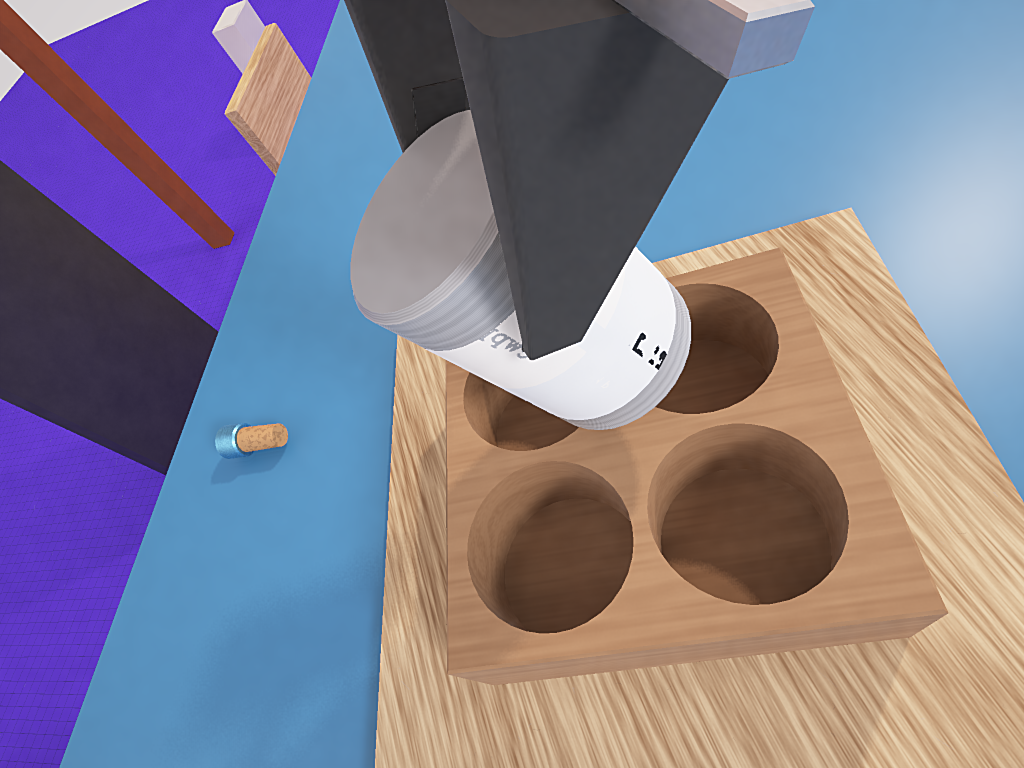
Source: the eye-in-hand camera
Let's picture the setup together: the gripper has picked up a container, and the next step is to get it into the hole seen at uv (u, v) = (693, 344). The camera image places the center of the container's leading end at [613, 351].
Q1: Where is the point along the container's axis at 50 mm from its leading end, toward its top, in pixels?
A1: [520, 283]

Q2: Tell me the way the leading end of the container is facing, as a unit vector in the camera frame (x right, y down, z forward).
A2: [0.63, 0.34, 0.70]

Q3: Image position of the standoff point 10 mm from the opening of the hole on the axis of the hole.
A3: [691, 329]

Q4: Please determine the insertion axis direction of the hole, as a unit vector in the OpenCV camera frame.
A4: [0.32, 0.50, 0.80]

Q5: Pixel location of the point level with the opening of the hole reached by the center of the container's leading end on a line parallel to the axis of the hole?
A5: [626, 390]

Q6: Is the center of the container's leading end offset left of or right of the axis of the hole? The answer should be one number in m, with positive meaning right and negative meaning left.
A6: -0.0273

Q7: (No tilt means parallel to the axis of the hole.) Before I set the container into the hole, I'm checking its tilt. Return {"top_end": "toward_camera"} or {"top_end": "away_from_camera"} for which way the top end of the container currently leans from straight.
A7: {"top_end": "toward_camera"}

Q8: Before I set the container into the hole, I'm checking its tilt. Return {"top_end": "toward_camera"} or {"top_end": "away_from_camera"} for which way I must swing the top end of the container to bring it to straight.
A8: {"top_end": "away_from_camera"}

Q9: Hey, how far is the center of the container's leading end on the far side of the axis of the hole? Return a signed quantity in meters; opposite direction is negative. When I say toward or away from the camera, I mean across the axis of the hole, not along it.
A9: -0.0135

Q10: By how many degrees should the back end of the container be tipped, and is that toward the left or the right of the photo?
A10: 21°, toward the right.
